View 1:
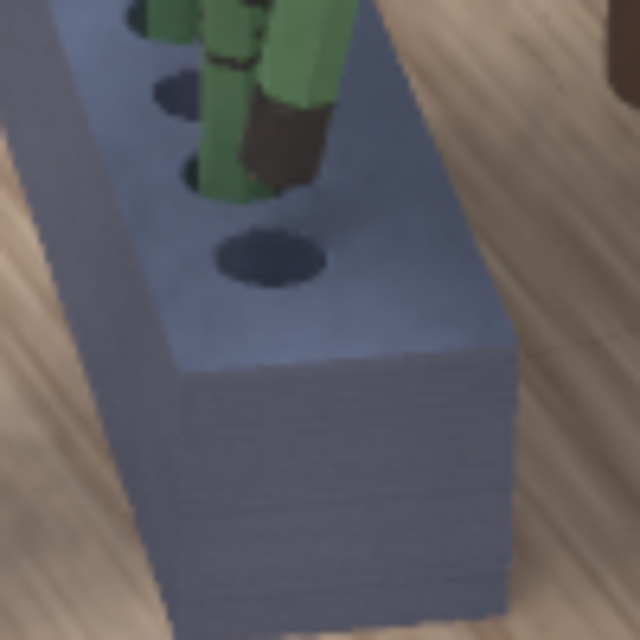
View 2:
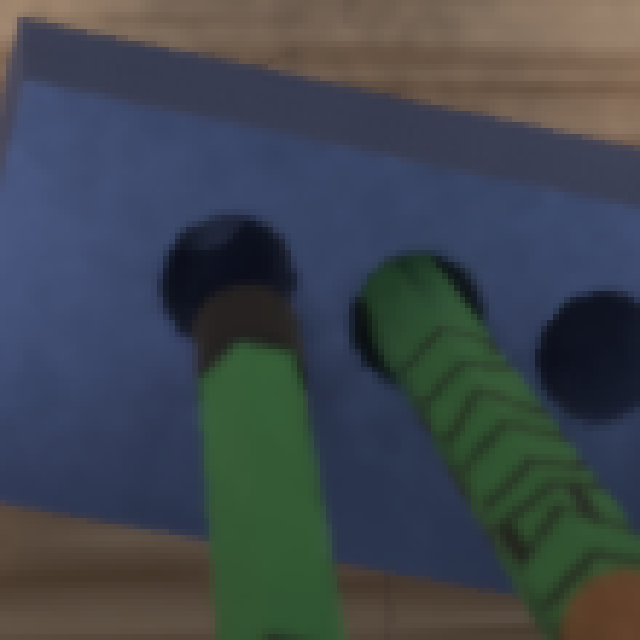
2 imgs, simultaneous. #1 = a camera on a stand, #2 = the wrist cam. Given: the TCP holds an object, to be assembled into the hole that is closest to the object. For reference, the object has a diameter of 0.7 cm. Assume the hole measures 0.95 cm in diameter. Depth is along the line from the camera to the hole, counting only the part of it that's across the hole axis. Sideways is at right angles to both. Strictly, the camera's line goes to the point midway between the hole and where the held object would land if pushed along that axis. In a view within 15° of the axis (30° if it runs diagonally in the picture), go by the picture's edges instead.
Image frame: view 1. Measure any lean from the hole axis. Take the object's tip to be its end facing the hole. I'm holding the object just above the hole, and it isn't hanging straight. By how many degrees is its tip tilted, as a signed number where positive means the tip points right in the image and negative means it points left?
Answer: -11°
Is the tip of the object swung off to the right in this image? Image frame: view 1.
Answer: No.
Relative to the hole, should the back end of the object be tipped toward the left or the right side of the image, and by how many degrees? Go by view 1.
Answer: Toward the left side, 11 degrees
